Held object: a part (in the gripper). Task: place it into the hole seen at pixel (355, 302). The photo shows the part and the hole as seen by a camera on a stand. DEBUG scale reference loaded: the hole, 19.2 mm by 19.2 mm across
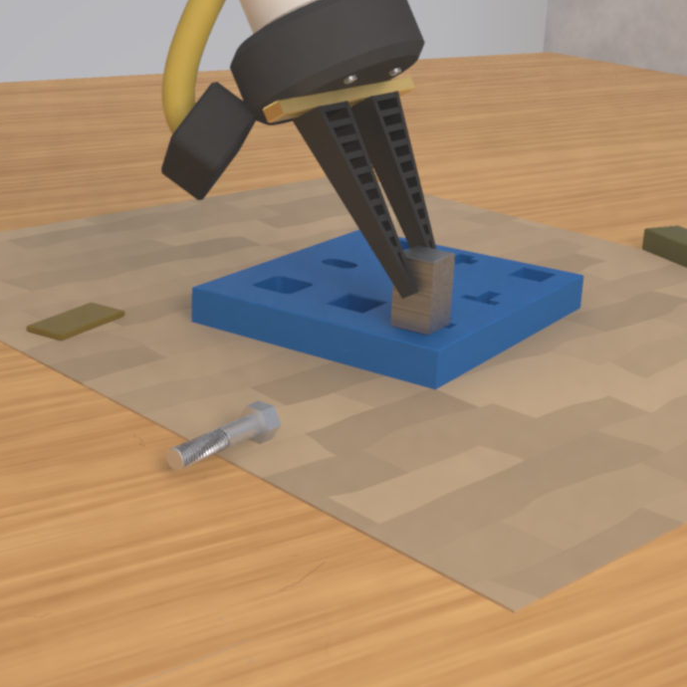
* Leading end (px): (420, 326)
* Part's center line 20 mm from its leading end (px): (423, 279)
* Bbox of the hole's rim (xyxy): [324, 293, 386, 312]
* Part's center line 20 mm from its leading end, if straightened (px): (423, 279)
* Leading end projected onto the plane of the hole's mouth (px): (419, 328)
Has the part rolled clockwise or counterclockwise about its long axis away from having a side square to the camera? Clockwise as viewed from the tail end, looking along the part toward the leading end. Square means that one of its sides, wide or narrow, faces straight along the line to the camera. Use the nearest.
Clockwise
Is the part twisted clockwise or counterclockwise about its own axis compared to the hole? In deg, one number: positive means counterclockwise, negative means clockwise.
1
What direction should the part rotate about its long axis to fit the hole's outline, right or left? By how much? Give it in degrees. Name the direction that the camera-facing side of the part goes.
1 degree left
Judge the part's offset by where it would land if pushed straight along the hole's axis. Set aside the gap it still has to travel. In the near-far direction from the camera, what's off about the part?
It's too near the camera.
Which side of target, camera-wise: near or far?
Near.
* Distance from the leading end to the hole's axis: 40.1 mm
